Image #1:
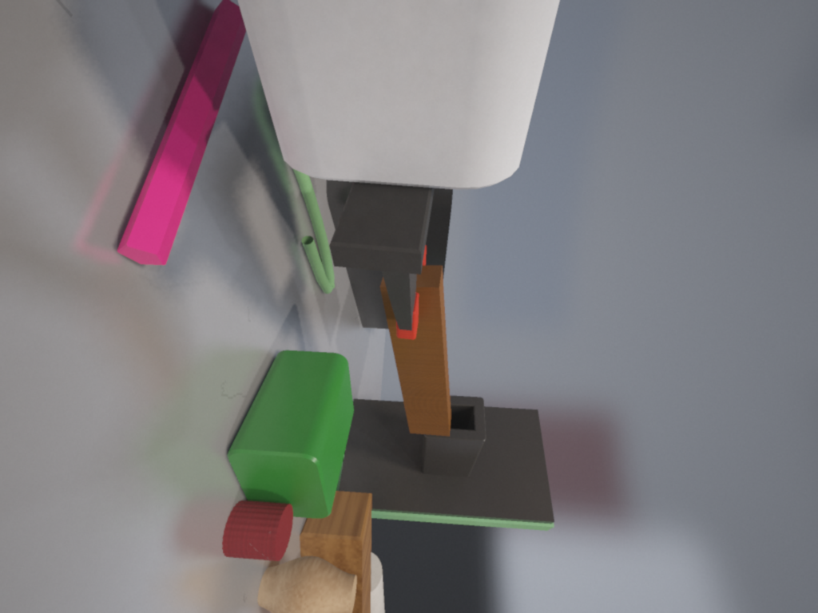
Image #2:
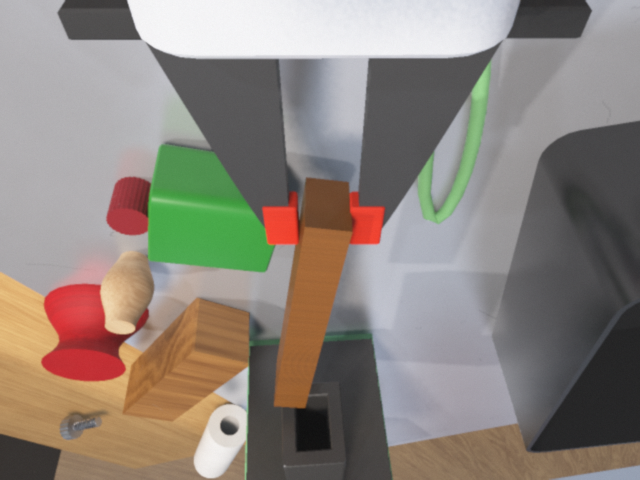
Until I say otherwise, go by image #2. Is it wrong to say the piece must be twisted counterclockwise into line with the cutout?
No

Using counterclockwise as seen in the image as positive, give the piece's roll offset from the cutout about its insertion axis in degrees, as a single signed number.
-3.9

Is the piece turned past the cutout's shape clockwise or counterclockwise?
clockwise

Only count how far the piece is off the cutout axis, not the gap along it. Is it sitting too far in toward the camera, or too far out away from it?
Too far out away from it

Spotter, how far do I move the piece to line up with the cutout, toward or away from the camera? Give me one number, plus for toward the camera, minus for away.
+14.5 mm

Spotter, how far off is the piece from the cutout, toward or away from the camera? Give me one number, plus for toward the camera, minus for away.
-14.5 mm

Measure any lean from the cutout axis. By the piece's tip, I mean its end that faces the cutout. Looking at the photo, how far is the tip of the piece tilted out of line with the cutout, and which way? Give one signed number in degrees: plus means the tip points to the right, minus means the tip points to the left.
-9.5°

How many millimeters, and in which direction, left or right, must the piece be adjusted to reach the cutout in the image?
7.7 mm, right

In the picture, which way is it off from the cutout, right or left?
left

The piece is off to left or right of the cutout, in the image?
Left

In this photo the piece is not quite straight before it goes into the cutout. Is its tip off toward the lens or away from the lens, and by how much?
Toward the lens, 5.9°

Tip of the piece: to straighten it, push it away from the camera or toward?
Away

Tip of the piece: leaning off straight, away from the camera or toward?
Toward
